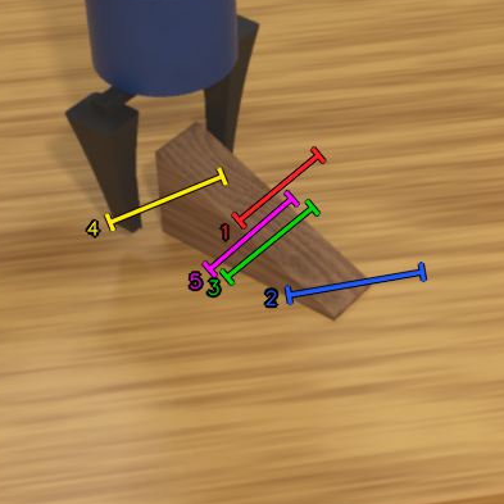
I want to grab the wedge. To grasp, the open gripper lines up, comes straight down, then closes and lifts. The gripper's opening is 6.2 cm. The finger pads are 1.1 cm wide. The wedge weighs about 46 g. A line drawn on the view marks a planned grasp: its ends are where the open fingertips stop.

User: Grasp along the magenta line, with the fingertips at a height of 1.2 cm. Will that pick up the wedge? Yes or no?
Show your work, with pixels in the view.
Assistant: Open fingertips: (209, 269) and (291, 198)
Way in: clear.
The fingers overlap it by 1.9 cm from their tips.
Width at the pads: 2.8 cm
Once gripped, the pads press on it head-on.
Weight: about 46 g
Center of mass: (238, 219), 0.8 cm horizontally from the middle of where it's gripped
The pads can hold that.
Answer: Yes
